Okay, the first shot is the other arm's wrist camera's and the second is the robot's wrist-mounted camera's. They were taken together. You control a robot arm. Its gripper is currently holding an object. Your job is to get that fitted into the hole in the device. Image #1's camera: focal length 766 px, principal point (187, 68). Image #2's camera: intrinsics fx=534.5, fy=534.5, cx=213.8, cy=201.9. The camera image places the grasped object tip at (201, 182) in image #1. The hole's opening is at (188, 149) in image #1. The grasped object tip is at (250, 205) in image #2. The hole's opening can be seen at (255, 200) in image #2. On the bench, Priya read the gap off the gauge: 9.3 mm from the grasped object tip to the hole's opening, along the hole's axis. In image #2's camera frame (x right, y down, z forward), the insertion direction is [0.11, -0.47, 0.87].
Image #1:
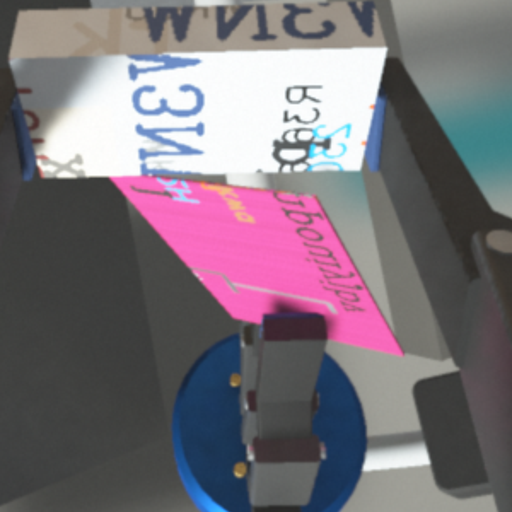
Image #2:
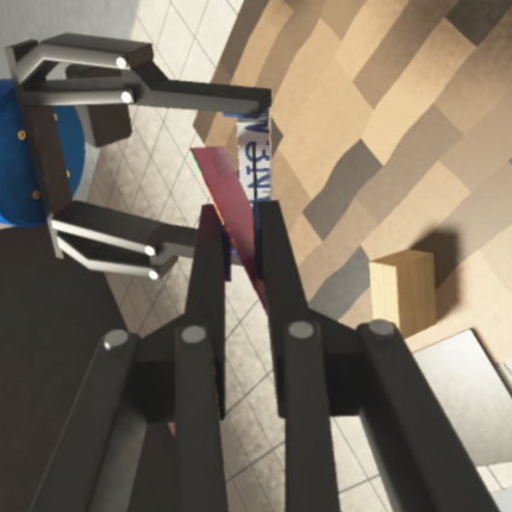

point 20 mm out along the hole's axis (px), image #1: (190, 202)
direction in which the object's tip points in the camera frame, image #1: [-0.40, -0.63, -0.67]
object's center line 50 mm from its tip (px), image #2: (242, 223)
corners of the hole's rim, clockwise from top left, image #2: (251, 143), (255, 143), (259, 252), (256, 252)
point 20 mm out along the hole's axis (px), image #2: (253, 224)
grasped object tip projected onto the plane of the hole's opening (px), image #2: (251, 195)
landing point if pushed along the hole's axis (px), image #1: (201, 156)
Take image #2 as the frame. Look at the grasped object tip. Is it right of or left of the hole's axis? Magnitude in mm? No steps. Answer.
left, 2.2 mm
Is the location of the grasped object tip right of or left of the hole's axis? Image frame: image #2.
left
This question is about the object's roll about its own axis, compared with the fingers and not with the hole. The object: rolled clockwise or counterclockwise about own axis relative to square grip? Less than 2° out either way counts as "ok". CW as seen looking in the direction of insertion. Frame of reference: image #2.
counterclockwise
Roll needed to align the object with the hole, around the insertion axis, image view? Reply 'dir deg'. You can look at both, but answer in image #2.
cw 23
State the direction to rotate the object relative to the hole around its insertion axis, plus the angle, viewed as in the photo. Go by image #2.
clockwise, 23°
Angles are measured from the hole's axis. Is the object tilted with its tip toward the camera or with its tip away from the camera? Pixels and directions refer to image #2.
It's tilted 22° with its tip away from the camera.
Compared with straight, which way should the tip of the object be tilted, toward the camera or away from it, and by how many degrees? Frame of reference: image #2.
Toward the camera, 22°
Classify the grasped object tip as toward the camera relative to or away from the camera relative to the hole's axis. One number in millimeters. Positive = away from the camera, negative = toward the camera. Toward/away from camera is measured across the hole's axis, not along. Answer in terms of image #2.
-2.5
